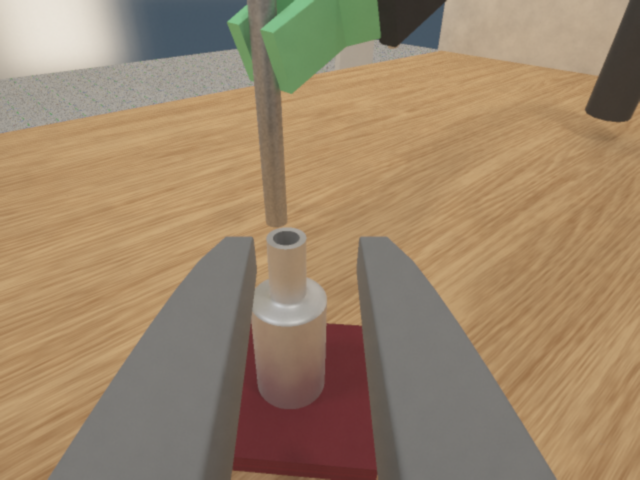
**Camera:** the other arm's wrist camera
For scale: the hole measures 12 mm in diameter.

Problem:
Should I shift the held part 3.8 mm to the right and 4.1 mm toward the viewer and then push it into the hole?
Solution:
No. That move goes the wrong way. Shift the held part 3.8 mm to the right and 4.1 mm away from the viewer. Then guide it straight in.

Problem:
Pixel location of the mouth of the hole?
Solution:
(286, 237)

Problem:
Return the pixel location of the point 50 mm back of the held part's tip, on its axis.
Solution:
(268, 102)

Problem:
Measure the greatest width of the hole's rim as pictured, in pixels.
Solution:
27 px

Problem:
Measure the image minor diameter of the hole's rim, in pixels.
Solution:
15 px

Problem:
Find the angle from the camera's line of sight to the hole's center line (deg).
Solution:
57.0°

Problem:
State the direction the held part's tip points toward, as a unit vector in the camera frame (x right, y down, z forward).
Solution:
[0.01, 0.82, 0.57]

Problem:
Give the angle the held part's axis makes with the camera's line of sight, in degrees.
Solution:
57.7°

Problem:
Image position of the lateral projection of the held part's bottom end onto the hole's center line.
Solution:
(285, 216)

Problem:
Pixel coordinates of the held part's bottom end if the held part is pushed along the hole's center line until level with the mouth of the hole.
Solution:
(277, 243)

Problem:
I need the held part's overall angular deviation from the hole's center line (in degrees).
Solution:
1.9°
